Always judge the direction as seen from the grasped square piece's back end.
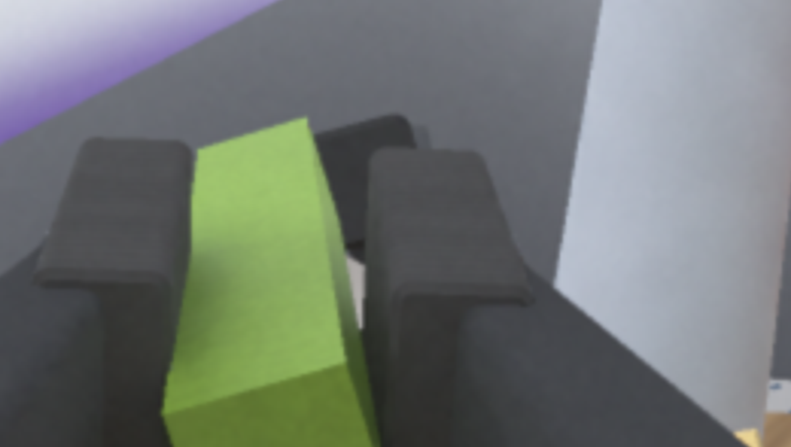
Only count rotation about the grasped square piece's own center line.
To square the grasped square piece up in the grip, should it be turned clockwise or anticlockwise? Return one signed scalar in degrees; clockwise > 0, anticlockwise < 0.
19
